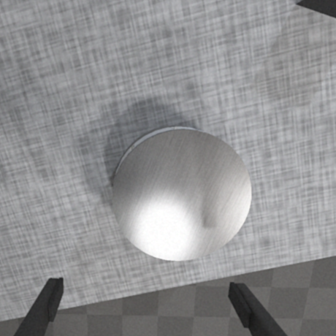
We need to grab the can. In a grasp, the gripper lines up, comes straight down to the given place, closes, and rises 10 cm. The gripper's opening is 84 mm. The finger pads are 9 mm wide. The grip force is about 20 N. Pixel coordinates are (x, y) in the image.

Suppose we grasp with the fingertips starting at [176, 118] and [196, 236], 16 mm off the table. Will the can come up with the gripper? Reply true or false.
false
